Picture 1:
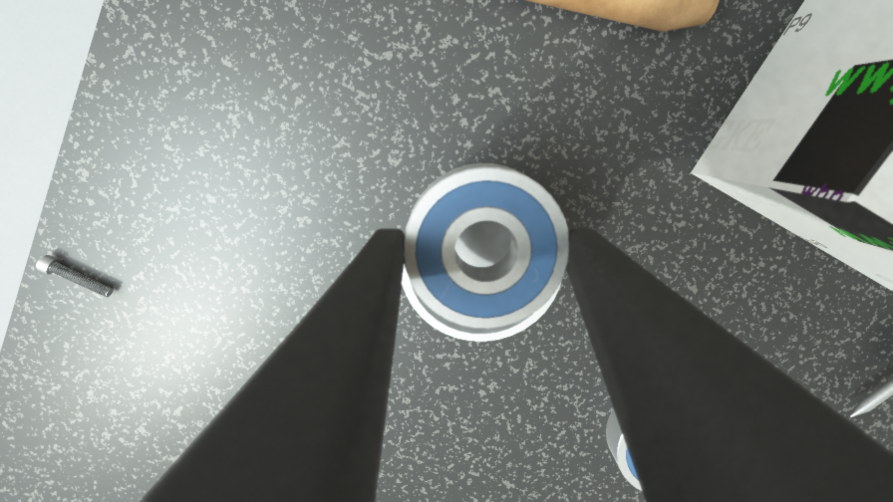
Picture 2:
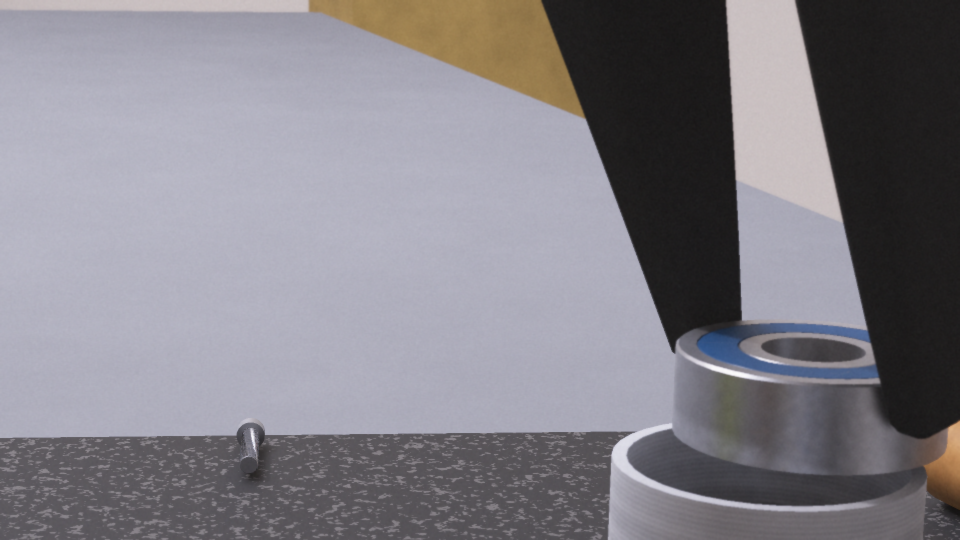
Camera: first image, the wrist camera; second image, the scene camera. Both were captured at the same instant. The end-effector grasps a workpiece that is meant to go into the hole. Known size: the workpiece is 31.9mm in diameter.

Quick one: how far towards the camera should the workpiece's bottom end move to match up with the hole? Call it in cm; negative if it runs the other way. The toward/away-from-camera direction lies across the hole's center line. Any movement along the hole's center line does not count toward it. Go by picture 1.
-0.6
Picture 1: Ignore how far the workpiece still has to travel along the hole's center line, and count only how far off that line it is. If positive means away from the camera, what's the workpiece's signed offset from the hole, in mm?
-6 mm
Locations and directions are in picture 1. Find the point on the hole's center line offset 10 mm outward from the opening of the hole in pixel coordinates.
[485, 279]
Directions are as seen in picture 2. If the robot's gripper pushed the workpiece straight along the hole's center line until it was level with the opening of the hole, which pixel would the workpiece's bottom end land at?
[806, 453]
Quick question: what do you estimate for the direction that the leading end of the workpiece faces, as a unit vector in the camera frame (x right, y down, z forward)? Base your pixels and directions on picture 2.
[-0.03, 0.98, 0.20]
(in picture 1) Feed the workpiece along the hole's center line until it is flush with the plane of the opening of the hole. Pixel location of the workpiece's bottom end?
[481, 237]
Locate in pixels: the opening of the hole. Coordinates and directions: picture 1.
[481, 265]
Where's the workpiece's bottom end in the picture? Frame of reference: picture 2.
[807, 434]
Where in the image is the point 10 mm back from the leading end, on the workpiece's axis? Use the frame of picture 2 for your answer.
[813, 351]
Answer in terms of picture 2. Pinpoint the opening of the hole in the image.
[767, 461]
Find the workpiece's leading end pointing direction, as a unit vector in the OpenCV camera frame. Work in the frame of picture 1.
[0.00, -0.25, 0.97]
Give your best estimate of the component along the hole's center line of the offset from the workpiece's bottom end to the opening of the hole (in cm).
0.2 cm
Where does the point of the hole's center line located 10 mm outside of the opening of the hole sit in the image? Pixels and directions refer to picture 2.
[772, 377]
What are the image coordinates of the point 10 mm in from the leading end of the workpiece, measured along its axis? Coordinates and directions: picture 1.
[486, 251]
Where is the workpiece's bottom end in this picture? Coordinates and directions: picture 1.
[482, 239]
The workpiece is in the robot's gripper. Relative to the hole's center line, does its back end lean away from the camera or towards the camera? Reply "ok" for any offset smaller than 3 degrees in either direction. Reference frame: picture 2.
ok
